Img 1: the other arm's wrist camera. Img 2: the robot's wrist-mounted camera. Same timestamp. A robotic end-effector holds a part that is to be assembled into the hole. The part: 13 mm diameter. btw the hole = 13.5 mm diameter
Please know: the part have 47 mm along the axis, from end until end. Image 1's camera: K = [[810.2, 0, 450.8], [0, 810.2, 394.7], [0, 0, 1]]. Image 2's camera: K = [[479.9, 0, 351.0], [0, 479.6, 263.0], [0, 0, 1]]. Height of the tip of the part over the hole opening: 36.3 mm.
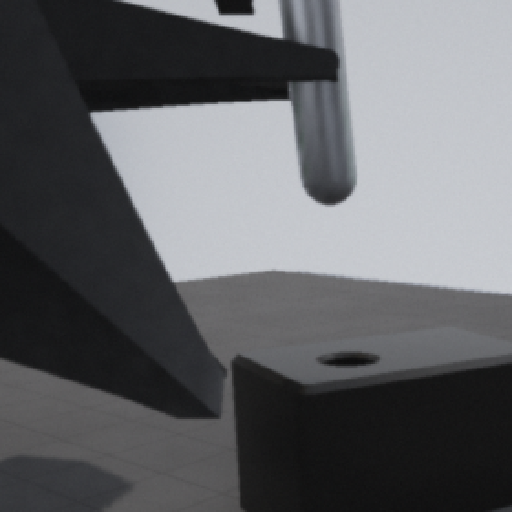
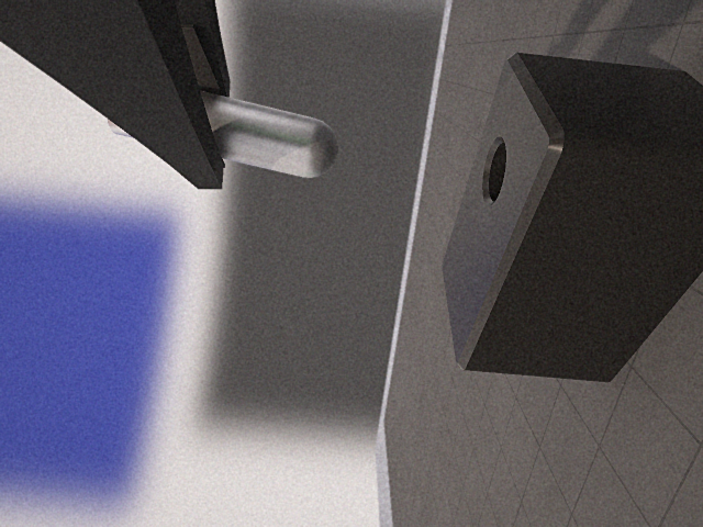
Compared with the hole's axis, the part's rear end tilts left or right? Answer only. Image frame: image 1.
Left
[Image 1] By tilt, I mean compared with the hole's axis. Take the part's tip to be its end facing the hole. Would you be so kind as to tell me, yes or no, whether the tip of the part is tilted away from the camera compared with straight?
Yes
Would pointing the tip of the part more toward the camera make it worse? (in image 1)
No
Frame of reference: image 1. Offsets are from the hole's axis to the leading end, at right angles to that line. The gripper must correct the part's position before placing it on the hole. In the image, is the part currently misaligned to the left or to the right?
To the left
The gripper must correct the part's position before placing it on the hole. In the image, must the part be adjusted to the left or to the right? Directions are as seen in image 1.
To the right
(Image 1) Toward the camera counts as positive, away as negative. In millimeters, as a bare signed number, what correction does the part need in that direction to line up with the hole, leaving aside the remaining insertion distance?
1.6
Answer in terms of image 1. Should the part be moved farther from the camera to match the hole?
No
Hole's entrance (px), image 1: [348, 359]
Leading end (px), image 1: [331, 204]
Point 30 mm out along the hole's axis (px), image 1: [346, 232]
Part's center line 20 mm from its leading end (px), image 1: [321, 113]
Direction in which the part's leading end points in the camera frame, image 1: [0.06, 0.93, 0.37]
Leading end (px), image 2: [337, 154]
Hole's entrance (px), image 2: [493, 171]
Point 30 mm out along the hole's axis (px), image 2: [364, 158]
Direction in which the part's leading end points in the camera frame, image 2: [0.97, 0.21, 0.09]
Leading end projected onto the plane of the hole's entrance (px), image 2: [498, 171]
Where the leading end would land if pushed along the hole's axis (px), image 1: [335, 357]
